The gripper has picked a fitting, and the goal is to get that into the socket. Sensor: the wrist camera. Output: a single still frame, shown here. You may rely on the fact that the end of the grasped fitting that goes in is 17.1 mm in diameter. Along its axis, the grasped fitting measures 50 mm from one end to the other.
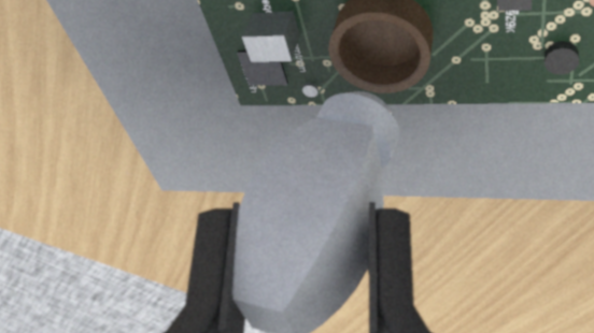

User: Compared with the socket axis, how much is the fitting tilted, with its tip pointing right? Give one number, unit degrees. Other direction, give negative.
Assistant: 10.0

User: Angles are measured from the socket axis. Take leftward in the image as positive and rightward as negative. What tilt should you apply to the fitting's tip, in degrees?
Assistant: 10.0°

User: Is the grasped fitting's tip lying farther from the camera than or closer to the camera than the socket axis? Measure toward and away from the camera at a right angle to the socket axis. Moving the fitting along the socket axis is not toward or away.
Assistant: farther

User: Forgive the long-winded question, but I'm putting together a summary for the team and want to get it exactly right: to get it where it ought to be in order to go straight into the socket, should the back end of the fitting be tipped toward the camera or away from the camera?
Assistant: Toward

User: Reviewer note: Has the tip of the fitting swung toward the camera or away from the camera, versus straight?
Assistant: The tip has swung 4.9° toward the camera.
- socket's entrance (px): (378, 55)
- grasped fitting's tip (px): (367, 109)
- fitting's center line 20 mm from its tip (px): (332, 182)
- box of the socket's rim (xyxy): [338, 21, 419, 85]
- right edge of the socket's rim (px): (418, 64)
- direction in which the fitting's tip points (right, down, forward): [0.34, -0.75, 0.57]
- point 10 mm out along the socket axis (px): (371, 86)
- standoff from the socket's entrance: 1.13 cm
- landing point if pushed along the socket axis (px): (374, 74)
